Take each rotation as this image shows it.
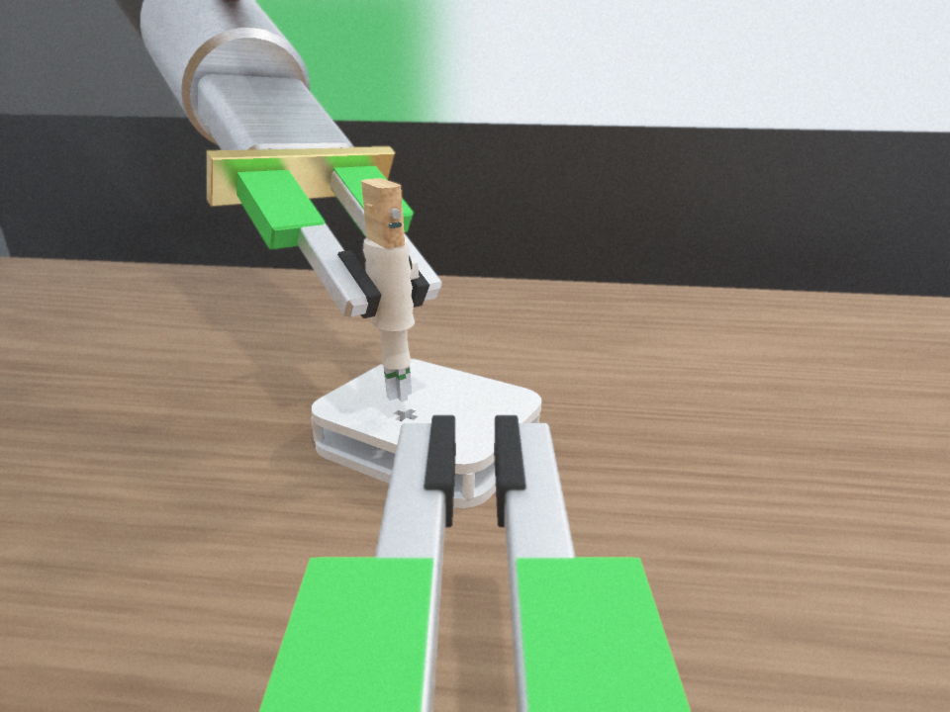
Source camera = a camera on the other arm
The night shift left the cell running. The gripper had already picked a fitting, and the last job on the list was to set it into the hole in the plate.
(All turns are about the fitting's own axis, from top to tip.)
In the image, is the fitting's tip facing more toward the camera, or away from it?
away
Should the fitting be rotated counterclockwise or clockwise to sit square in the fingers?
counterclockwise
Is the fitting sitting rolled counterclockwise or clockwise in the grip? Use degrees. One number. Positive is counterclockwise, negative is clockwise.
-8
